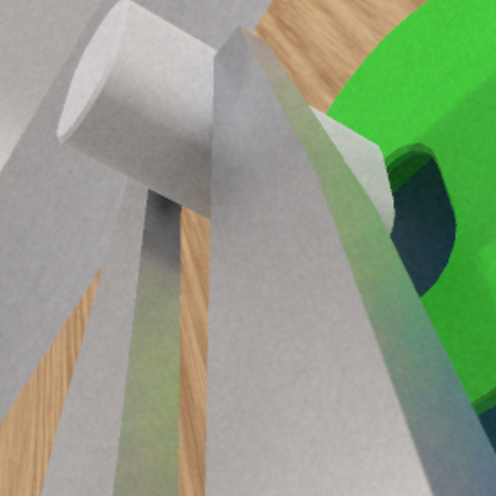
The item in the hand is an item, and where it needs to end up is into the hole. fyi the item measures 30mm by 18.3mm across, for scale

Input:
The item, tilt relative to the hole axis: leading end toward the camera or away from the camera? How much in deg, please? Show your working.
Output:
Leading end at (356, 211)
50 mm back along its center line: (108, 75)
If it were straight, that would be at (107, 79)
The difference has a component of 1.5 px away from the camera
At about 1.32 px/mm, that's 1.5 / 1.32 = 1.1 mm
Its rear end leans asin(1.1 / 50) = 1° that way, so its leading end points toward the camera
Answer: 1° toward
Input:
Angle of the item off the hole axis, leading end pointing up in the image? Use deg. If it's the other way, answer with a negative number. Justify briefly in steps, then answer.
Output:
Leading end at (356, 211)
50 mm back along its center line: (108, 75)
If it were straight, that would be at (107, 79)
The difference has a component of 4.5 px up in the image
At about 6.4 px/mm, that's 4.5 / 6.4 = 0.7 mm
Its rear end leans asin(0.7 / 50) = 1° that way, so its leading end points down in the image
Answer: -1
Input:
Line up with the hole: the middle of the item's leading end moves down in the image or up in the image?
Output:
Up
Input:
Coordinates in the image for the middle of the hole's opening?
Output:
(400, 221)
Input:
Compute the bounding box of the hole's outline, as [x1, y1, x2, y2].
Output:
[357, 148, 451, 303]
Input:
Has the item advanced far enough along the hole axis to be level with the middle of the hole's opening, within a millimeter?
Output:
No
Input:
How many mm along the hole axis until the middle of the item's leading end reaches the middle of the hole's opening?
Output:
7.8 mm
